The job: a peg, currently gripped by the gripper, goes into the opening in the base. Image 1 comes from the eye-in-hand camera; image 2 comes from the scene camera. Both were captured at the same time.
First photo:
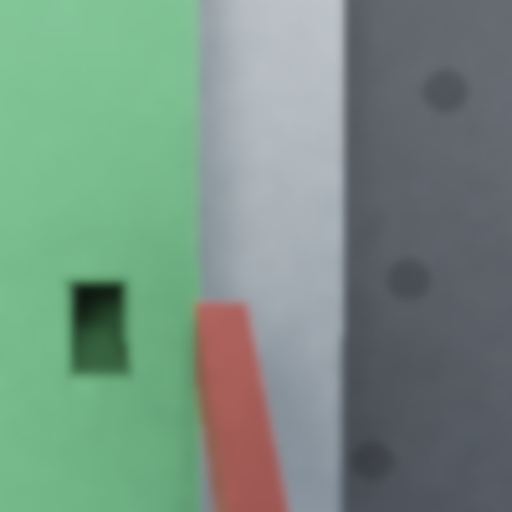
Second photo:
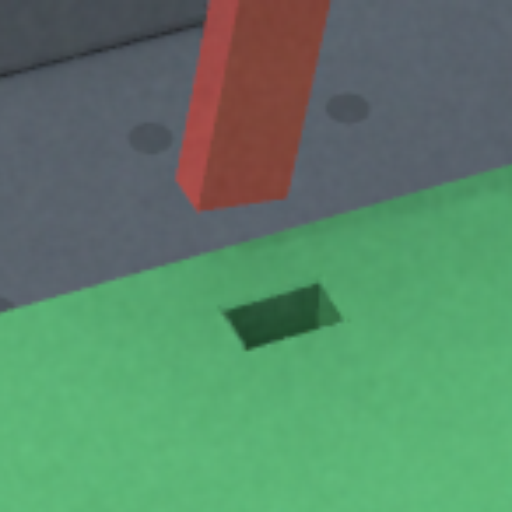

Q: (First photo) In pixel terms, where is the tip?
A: (221, 345)
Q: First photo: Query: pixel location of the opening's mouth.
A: (98, 331)
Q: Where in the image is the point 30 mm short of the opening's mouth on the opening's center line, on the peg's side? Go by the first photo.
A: (98, 490)
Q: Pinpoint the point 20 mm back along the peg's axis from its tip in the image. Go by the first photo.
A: (246, 493)
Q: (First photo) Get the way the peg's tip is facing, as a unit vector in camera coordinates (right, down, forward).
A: [0.00, -0.41, 0.91]
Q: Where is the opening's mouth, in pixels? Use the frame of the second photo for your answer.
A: (284, 312)
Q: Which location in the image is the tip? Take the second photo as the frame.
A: (231, 188)
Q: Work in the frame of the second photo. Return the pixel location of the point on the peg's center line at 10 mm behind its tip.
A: (255, 71)
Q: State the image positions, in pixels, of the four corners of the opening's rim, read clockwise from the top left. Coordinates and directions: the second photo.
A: (223, 307), (320, 278), (344, 317), (247, 346)
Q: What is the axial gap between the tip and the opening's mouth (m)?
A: 0.0040 m
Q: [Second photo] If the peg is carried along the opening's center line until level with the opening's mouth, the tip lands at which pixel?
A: (229, 230)
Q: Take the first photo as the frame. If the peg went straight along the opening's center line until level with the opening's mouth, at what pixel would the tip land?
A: (218, 326)
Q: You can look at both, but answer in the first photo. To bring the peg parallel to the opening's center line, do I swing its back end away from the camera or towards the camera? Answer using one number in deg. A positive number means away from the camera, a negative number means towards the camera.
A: -10
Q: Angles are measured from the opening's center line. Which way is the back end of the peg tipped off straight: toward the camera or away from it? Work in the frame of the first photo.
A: The back end is tipped away from the camera.
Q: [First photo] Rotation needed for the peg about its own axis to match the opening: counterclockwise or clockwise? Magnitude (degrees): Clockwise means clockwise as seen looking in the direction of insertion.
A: 0°
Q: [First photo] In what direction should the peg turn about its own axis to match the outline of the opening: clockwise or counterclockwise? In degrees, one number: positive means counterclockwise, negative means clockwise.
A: 0
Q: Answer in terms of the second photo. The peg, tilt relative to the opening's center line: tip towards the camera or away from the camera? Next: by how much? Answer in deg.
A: towards, 6°
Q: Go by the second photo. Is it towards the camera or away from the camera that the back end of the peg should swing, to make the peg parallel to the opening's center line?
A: towards
